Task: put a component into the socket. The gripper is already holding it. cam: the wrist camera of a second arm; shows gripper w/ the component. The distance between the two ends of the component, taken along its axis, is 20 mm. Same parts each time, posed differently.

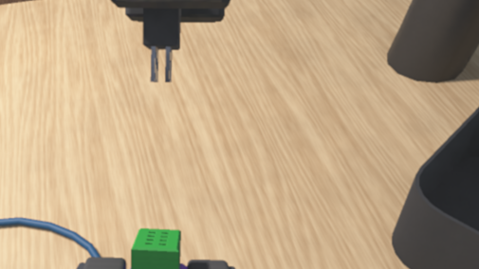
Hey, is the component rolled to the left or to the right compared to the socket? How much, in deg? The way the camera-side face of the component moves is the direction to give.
0°
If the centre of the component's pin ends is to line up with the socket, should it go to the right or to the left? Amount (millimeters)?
0.0 mm
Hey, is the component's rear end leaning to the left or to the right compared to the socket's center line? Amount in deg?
0°
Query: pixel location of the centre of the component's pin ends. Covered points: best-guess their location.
(161, 82)
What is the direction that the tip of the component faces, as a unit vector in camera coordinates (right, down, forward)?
[-0.02, 0.99, 0.12]

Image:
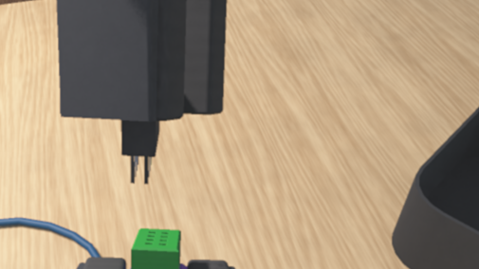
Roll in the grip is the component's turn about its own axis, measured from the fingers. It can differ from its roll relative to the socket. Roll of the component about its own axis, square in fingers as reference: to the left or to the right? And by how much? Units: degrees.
Right, 21°
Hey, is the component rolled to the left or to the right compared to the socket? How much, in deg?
Right, 1°
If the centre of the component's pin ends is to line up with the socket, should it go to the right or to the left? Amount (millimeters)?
Right, 3.4 mm
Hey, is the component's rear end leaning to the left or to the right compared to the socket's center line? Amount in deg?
Left, 1°
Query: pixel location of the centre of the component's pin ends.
(141, 173)
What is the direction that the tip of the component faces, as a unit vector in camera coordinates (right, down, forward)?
[0.00, 0.90, 0.43]

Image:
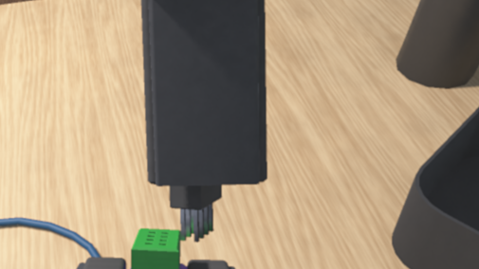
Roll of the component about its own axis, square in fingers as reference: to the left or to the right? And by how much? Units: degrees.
Left, 21°
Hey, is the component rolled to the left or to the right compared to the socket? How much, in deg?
Left, 21°
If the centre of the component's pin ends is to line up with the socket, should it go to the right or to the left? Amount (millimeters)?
Left, 7.5 mm
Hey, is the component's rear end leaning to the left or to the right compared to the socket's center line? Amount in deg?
Left, 3°
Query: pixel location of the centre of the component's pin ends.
(197, 235)
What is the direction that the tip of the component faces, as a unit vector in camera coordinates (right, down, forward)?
[0.04, 0.99, 0.11]

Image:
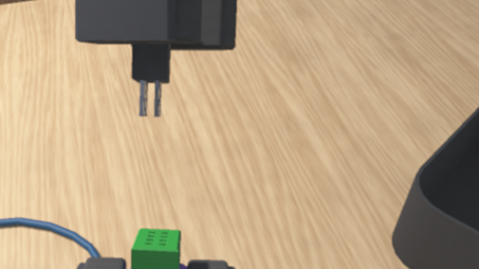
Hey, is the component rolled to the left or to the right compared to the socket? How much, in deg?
Right, 1°
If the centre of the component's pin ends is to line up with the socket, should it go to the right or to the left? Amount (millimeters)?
Right, 1.8 mm
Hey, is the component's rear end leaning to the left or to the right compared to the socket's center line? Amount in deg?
0°
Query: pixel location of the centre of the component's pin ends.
(150, 116)
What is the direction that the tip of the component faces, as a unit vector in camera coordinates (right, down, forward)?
[-0.03, 1.00, 0.07]

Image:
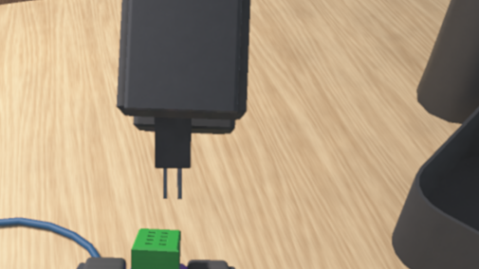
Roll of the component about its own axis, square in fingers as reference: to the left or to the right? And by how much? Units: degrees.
Right, 3°
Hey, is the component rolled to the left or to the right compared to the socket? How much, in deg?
Right, 4°
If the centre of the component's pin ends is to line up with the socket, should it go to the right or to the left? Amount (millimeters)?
Left, 2.5 mm
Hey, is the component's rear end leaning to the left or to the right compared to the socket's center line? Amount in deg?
Left, 1°
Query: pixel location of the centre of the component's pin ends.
(172, 189)
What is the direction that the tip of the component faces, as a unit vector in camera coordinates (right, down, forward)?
[0.01, 0.94, 0.34]

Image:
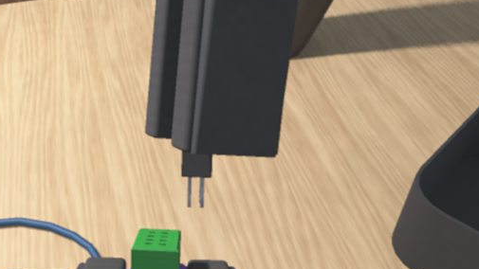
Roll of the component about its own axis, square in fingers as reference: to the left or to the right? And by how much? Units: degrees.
Left, 19°
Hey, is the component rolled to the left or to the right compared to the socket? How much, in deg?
Right, 1°
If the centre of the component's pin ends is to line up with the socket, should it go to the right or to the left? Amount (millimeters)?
Left, 7.2 mm
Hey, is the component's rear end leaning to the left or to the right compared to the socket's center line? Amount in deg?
0°
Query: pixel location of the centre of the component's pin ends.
(195, 203)
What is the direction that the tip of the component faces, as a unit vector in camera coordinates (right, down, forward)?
[-0.02, 1.00, 0.07]

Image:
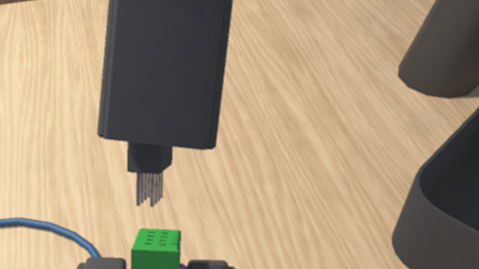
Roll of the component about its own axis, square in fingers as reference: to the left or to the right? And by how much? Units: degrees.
Left, 8°
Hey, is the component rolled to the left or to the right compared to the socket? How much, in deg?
Left, 8°
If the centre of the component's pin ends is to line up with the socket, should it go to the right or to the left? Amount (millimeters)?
Right, 1.6 mm
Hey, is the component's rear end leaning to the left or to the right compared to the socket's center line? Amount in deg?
0°
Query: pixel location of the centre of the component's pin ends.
(149, 201)
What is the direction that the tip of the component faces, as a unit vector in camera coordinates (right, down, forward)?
[-0.02, 0.99, 0.12]
